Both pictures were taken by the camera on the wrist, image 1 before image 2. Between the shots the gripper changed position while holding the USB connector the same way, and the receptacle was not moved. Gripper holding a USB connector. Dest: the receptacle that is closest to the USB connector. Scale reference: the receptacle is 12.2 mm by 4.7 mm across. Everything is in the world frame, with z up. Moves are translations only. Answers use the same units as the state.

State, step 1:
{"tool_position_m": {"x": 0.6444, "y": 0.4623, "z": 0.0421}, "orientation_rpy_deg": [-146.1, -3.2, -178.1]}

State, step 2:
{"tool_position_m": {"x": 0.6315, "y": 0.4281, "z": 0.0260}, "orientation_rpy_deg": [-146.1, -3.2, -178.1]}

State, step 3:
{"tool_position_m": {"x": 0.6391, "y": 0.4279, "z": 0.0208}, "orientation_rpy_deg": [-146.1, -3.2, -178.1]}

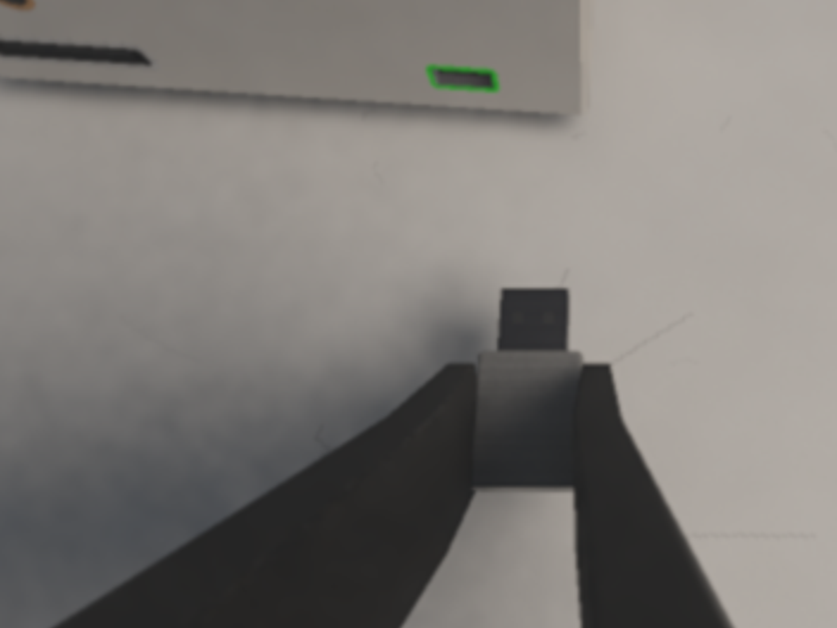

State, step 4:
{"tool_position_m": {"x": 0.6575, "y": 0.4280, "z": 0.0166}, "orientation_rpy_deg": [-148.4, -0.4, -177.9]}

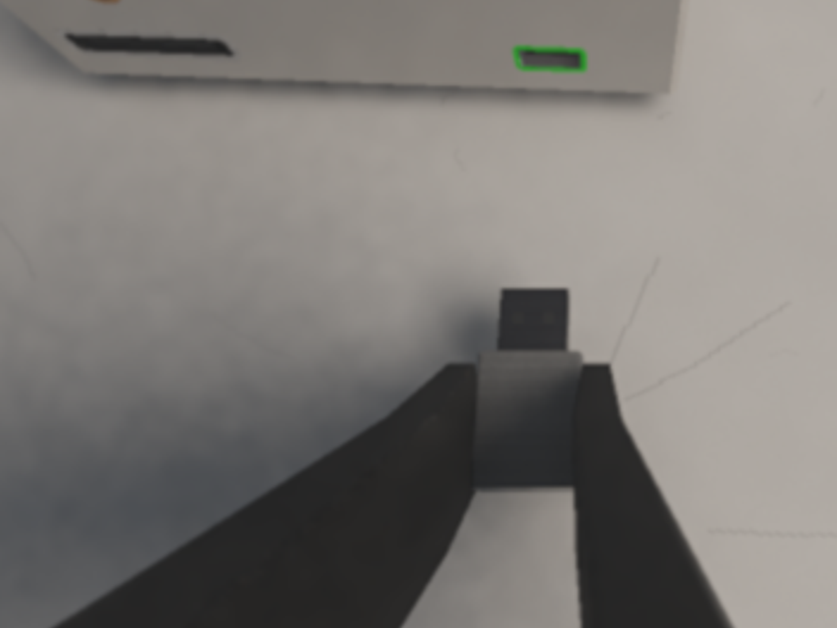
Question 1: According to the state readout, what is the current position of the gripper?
{"x": 0.6575, "y": 0.4280, "z": 0.0166}
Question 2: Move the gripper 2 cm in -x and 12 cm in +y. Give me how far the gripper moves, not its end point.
{"x": -0.0200, "y": 0.1200, "z": 0.0000}
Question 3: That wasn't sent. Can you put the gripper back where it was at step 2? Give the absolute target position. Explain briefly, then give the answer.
Now at {"x": 0.6575, "y": 0.4280, "z": 0.0166}
Move by {"x": -0.0260, "y": 0.0001, "z": 0.0094}
x: 0.6575 - 0.0260 = 0.6315
y: 0.4280 + 0.0001 = 0.4281
z: 0.0166 + 0.0094 = 0.0260
=> {"x": 0.6315, "y": 0.4281, "z": 0.0260}
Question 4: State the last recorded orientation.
[-148.4, -0.4, -177.9]
